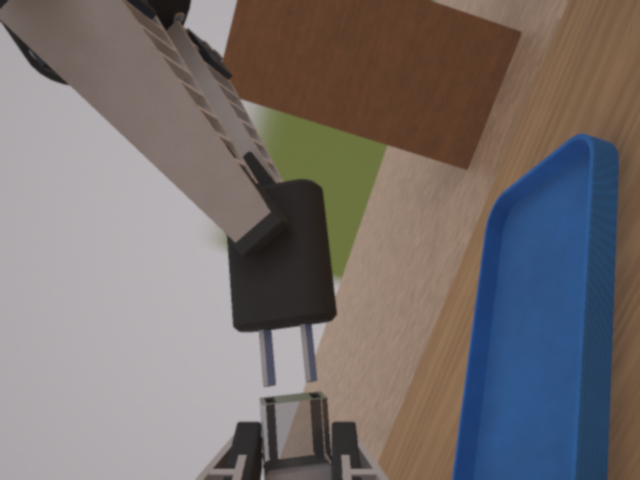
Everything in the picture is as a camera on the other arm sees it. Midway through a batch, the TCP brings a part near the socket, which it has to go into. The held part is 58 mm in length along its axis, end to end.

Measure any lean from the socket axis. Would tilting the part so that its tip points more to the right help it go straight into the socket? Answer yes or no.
no

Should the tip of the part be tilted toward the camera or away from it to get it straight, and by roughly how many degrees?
Away from the camera, 10°

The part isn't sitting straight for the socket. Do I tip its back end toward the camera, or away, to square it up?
Toward

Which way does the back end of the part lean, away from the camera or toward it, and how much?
Away from the camera, 10 degrees.
